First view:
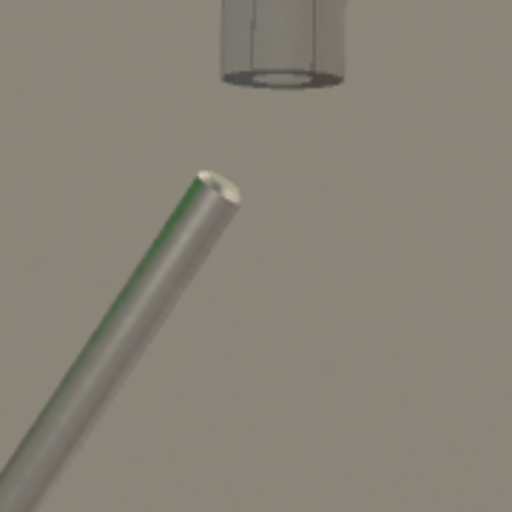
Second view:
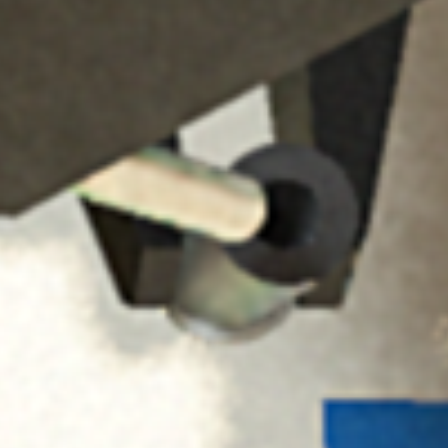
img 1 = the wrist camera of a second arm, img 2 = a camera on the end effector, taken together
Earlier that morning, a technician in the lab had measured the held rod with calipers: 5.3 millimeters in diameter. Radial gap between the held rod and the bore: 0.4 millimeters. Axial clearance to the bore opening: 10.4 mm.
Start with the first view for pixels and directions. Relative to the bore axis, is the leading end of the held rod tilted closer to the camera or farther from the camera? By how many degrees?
0°

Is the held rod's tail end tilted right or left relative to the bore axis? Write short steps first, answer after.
Leading end at (224, 182)
30 mm back along its center line: (53, 441)
If it were straight, that would be at (218, 491)
The difference has a component of 166.3 px left
At about 10.29 px/mm, that's 166.3 / 10.29 = 16.2 mm
Its tail end leans asin(16.2 / 30) = 33° that way, so its leading end points right
Final answer: Left

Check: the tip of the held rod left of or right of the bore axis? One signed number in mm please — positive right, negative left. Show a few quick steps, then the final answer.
Leading end at (224, 182), bore at (282, 79)
Gap along the axis ≈ 10.4 mm
Pushed straight in, it lands at (226, 76)
Its miss has a component of 56.4 px left
Scale that way ≈ 10.24 px/mm
Offset = 56.4 / 10.24 = 5.5 mm
Final answer: -5.5

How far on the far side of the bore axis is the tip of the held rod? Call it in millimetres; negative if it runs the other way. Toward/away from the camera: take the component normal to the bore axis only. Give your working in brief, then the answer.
The first view: leading end at (224, 182), bore at (282, 79)
The second view: leading end at (237, 209), bore at (285, 213)
Let g be the gap along the axis, d the offset away from the first view's camera, and s the offset to the right in the first view
s ≈ -5.5 mm
In the first view it looks 10.1 mm out along the axis: 0.99 g - 0.15 d = 10.1
In the second view it looks -2.8 mm across the axis (down is positive): 0.74 d + 0.67 s = -2.8
Solving: g = 10.4 mm, d = 1.2 mm
Final answer: +1.2
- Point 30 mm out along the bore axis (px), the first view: (277, 389)
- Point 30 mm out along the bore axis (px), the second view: (354, 152)
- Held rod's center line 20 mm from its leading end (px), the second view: (123, 170)
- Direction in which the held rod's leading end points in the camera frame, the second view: [0.55, 0.18, 0.81]
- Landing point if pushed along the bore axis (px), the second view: (219, 227)
